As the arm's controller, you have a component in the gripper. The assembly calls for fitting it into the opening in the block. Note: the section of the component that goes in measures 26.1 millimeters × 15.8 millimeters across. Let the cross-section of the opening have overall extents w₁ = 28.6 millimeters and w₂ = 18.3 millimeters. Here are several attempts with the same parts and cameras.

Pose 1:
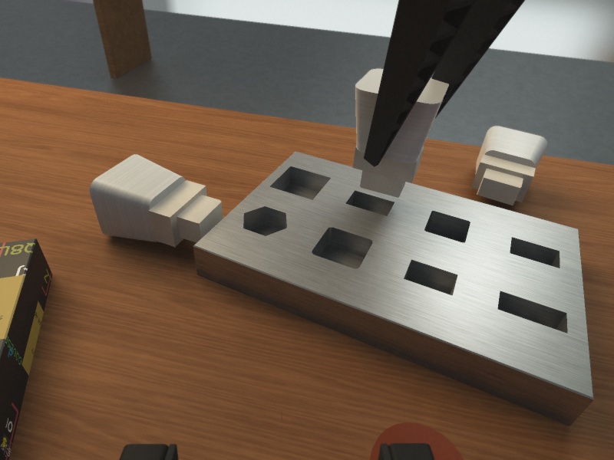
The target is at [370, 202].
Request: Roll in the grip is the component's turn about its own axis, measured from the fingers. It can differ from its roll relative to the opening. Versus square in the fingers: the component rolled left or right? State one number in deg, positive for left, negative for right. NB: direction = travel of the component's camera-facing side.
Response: -20
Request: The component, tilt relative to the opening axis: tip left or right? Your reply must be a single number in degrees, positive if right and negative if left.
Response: 0
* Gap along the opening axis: 10.6 mm

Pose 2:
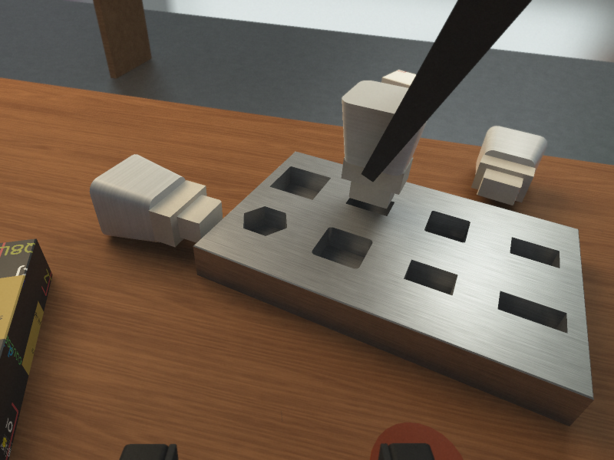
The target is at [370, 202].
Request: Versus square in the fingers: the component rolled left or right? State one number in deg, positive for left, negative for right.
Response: 0
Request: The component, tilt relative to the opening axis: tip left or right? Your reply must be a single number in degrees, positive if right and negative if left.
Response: 0
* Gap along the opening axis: 4.3 mm

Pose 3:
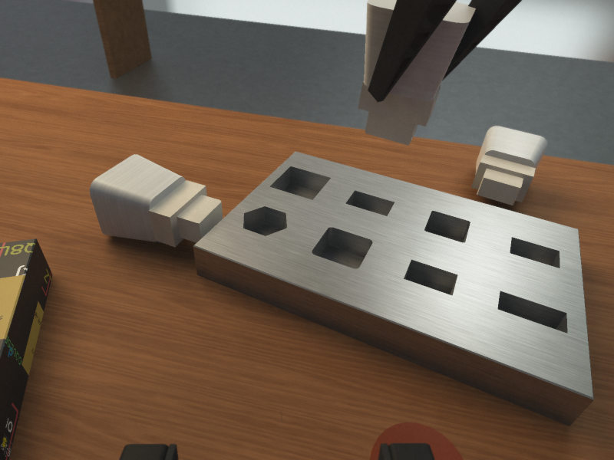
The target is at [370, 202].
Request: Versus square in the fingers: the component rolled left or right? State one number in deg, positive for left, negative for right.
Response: -27
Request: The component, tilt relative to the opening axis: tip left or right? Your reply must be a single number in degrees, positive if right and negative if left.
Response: -3
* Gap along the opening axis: 52.6 mm

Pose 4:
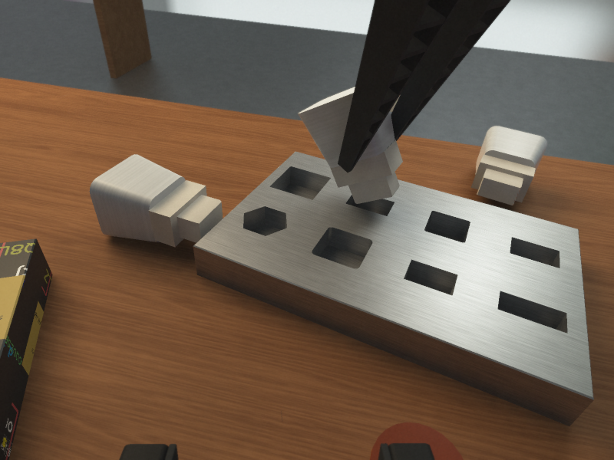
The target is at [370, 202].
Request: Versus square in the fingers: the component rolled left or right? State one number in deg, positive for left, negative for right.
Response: -16
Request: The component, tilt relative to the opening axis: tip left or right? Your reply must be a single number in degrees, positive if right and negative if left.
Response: 29
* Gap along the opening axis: 8.2 mm

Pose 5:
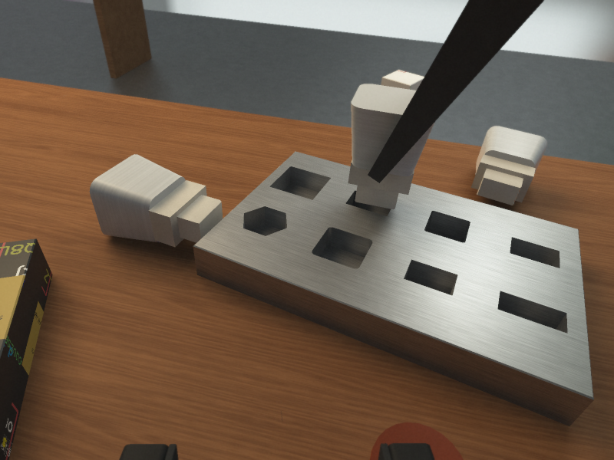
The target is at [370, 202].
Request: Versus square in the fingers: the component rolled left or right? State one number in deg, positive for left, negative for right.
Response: -10
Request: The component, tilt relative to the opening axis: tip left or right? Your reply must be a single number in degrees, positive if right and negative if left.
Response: 0
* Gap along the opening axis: 3.0 mm

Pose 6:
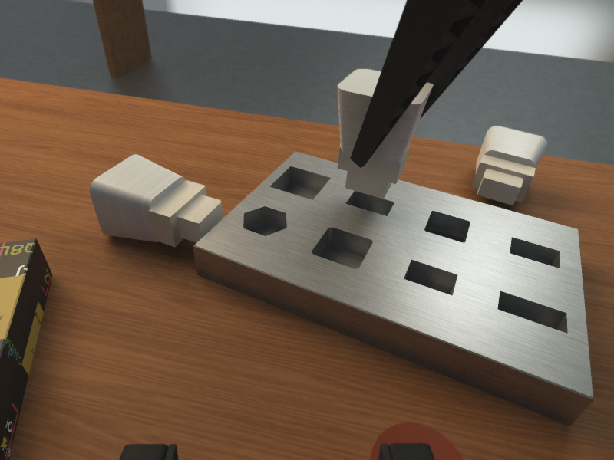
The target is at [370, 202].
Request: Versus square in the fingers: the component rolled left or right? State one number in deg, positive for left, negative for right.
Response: -15
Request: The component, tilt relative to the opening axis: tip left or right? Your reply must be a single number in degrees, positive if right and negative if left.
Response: 0
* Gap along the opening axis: 10.5 mm

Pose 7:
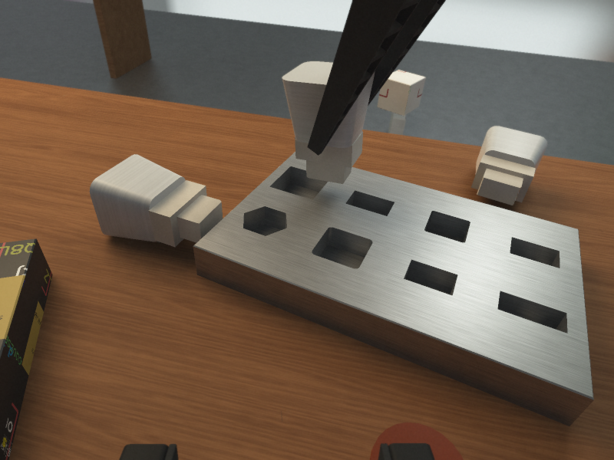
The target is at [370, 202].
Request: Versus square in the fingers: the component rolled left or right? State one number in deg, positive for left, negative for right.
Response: -7
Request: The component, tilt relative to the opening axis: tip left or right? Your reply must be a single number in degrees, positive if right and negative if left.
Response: 5
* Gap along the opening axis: 10.9 mm

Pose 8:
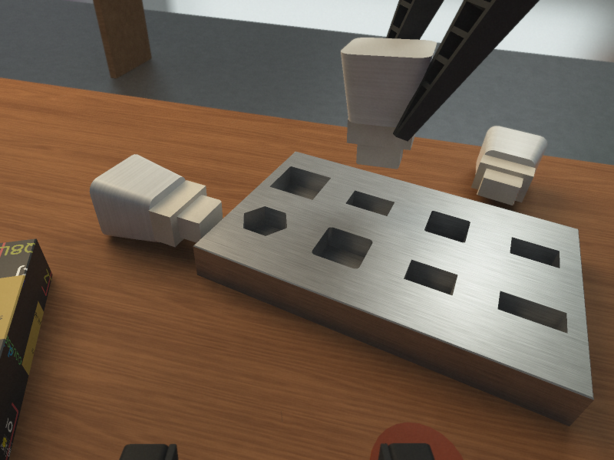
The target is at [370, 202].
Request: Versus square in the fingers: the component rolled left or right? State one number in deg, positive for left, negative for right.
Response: 32
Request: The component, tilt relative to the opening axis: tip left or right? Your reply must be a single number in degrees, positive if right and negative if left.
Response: 5
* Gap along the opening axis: 29.5 mm
